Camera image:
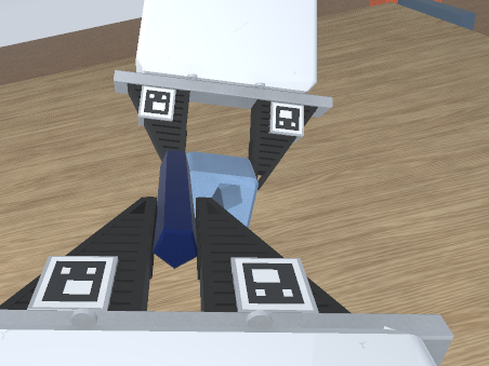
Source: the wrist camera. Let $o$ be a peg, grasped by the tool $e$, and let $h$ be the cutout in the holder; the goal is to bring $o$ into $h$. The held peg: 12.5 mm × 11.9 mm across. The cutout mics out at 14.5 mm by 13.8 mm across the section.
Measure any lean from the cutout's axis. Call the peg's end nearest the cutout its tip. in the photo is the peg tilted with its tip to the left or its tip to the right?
left

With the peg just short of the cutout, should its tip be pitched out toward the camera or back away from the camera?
Out toward the camera

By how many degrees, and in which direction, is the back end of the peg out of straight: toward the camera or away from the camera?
6°, toward the camera

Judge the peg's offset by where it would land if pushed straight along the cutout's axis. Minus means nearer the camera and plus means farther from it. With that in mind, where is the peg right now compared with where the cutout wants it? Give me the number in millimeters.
-19.9 mm

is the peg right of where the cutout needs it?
no

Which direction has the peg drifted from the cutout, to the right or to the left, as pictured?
It has drifted to the left.
